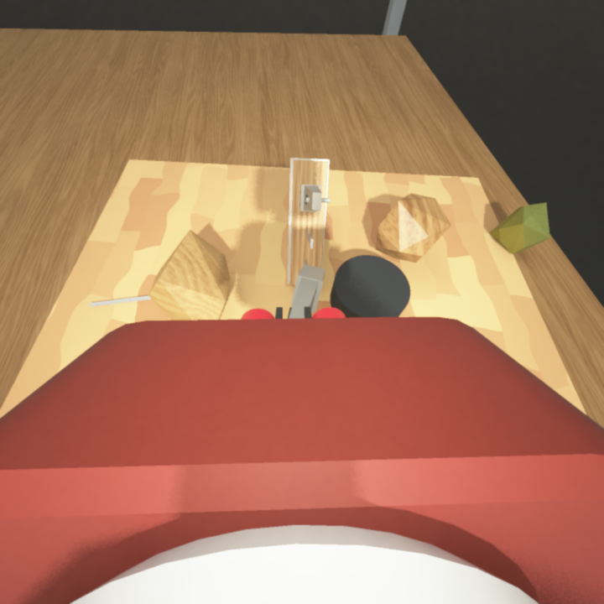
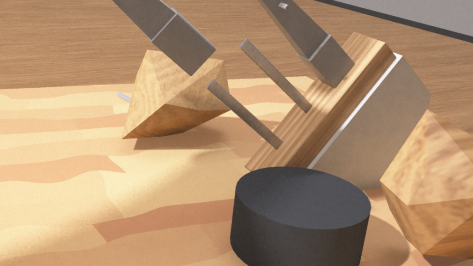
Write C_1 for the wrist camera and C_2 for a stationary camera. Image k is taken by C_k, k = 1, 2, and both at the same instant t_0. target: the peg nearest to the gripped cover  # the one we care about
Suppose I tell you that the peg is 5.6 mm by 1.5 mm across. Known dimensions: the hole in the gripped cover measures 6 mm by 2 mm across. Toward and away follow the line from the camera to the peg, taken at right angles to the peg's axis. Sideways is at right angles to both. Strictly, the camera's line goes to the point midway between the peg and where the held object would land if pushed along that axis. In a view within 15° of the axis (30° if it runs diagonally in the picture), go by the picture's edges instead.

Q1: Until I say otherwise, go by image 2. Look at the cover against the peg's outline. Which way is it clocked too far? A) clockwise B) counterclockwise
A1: A
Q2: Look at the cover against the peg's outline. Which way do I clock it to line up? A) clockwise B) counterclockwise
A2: B
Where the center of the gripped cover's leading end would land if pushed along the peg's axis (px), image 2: [217, 74]
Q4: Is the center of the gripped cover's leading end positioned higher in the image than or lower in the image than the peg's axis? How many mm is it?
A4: Higher, 5.6 mm
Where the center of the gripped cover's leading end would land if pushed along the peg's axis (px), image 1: [310, 274]
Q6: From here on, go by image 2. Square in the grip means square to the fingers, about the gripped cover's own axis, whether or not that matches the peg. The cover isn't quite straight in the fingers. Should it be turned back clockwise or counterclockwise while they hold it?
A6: It should be turned back counterclockwise, 12.1 degrees.
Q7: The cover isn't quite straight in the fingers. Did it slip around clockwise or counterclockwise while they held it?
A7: It slipped around clockwise, 12.1 degrees.
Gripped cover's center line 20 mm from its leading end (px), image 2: [169, 30]
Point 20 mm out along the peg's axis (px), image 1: [311, 294]
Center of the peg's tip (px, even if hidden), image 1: [309, 283]
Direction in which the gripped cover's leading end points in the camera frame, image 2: [0.68, 0.58, 0.46]
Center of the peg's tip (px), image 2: [209, 83]
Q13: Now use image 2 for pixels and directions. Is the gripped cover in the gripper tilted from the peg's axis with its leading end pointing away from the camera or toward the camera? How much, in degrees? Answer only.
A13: Toward, 9.2 deg
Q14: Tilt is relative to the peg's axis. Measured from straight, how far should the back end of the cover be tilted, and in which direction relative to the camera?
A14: 9.2°, toward the camera
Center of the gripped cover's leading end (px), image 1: [311, 280]
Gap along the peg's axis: 11.8 mm
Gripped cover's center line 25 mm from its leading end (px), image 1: [306, 294]
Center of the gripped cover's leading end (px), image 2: [201, 59]
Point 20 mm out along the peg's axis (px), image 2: [181, 58]
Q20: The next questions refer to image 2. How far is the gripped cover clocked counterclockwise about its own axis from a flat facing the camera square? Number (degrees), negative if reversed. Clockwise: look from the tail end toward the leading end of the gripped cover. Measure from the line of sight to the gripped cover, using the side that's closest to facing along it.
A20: -4.5
